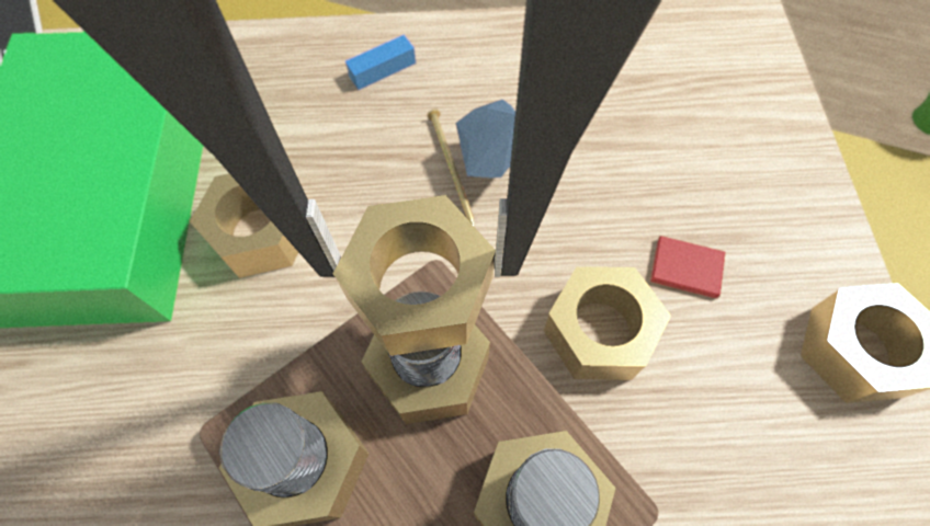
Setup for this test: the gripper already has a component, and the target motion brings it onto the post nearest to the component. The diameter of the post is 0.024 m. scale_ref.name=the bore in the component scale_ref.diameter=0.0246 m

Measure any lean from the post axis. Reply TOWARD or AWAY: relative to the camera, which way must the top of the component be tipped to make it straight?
AWAY
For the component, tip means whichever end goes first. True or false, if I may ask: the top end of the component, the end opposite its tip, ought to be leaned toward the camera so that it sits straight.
False
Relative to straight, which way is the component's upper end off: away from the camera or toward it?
Its upper end is off toward the camera.
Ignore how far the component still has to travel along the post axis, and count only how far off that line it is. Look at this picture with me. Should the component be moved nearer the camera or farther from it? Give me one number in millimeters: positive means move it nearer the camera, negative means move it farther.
+10.1 mm
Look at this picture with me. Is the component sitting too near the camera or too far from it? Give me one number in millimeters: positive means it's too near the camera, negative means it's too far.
-10.1 mm
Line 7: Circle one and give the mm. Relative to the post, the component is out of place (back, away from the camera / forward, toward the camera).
Back, away from the camera, 10.1 mm
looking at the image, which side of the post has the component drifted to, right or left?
right
